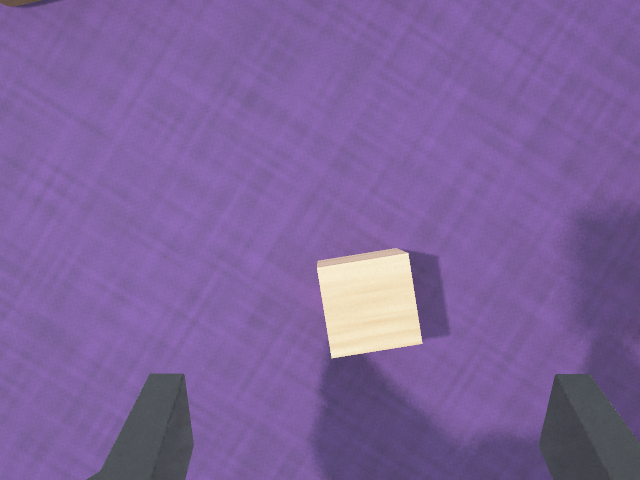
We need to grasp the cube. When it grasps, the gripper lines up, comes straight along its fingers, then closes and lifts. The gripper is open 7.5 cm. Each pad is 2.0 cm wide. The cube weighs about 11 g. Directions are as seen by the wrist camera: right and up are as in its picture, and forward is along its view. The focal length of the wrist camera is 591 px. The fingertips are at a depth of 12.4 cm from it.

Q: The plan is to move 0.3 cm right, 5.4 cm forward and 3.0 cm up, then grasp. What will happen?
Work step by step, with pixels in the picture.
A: Open fingertips: (237, 260) and (486, 260)
Their height above the table: 1.8 cm
Way in: clear.
The fingers overlap it by 1.4 cm from their tips.
Width at the pads: 2.8 cm
Once gripped, the pads press on it head-on.
Weight: about 11 g
Center of mass: (366, 299)
The pads can hold that.
Answer: It's held firmly, and lifts cleanly.
